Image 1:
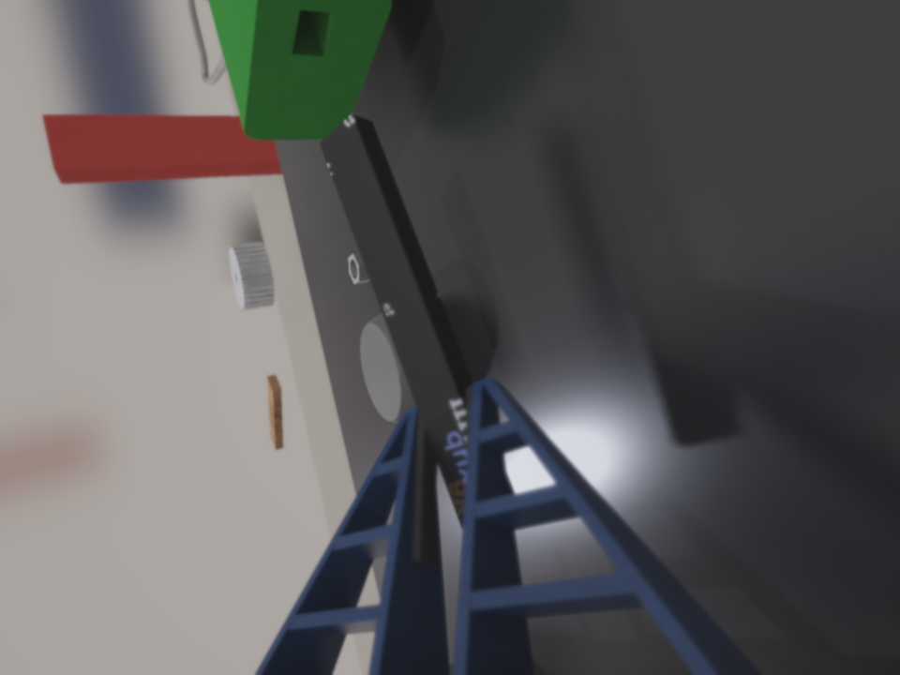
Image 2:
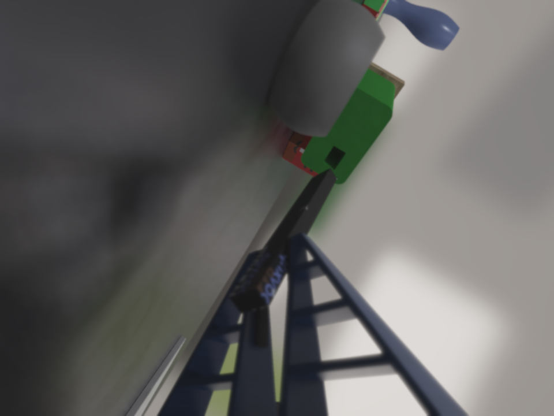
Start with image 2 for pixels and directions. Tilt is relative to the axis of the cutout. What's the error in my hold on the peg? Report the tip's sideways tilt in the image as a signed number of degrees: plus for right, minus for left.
3.8°

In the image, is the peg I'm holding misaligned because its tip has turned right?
Yes

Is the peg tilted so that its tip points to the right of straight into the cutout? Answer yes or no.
yes

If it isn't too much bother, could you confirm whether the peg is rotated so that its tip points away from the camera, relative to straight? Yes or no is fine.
Yes

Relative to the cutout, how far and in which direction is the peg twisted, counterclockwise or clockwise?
It's twisted 27.6° clockwise.

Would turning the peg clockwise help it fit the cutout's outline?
No.

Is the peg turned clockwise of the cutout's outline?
Yes.
